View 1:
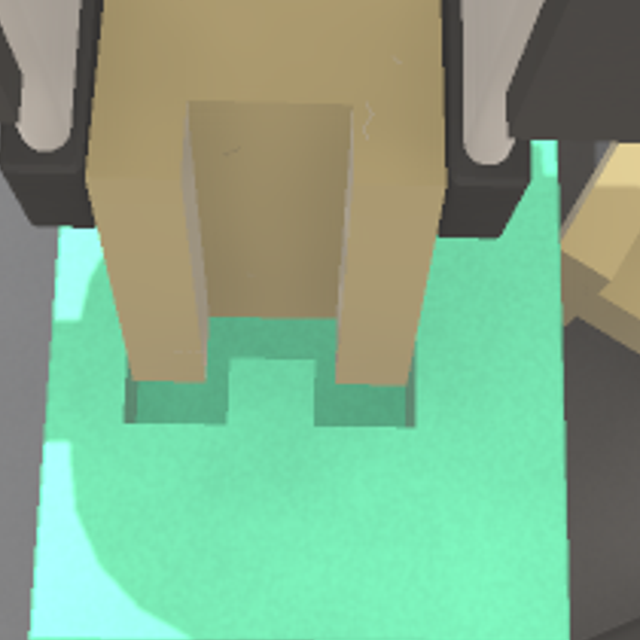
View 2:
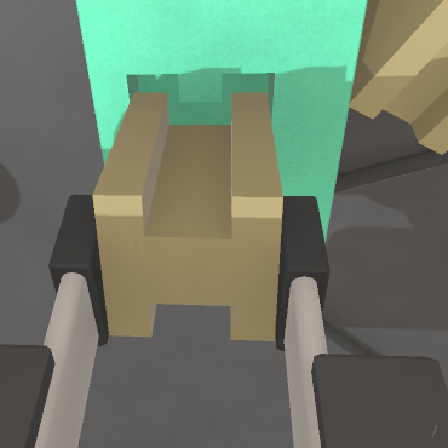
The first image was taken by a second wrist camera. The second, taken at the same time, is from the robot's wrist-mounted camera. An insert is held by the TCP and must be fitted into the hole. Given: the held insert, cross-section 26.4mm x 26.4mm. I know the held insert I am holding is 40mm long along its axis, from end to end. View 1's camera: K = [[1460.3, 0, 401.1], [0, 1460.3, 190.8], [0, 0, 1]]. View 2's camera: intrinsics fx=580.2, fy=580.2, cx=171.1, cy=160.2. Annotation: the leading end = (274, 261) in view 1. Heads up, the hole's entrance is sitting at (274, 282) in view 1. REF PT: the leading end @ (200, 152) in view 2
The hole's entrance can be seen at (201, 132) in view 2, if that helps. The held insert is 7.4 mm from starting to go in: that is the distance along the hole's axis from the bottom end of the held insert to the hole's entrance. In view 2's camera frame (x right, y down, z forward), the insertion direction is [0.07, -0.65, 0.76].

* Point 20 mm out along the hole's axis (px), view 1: (274, 235)
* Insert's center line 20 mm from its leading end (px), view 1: (273, 161)
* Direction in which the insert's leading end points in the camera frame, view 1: [-0.07, 0.49, 0.87]
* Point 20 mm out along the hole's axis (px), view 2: (198, 196)
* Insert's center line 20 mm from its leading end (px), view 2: (195, 202)
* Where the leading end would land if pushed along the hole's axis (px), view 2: (201, 130)
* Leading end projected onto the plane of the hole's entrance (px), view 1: (274, 277)
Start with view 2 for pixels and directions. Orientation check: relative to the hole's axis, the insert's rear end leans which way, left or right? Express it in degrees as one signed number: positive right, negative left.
-1
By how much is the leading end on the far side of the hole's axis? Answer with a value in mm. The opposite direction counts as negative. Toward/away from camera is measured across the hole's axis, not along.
-0.6
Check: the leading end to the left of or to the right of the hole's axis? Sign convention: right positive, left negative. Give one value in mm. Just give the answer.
0.0
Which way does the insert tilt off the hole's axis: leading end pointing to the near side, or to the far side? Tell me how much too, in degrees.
13° to the far side
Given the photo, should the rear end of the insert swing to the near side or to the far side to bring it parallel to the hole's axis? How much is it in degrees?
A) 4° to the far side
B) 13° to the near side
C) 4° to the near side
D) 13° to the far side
D
